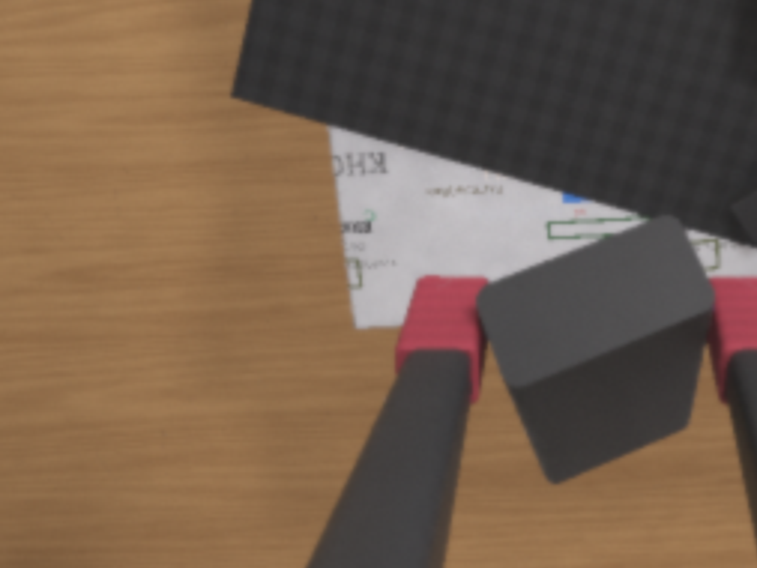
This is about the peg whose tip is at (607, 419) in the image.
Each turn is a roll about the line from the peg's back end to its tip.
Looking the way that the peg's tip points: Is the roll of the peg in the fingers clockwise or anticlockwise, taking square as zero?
anticlockwise

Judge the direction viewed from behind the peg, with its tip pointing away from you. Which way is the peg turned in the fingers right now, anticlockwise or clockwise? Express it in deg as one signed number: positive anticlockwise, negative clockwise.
22

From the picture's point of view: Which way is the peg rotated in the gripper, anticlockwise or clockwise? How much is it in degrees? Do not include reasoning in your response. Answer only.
22 degrees anticlockwise

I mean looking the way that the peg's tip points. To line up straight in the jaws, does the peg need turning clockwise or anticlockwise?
clockwise
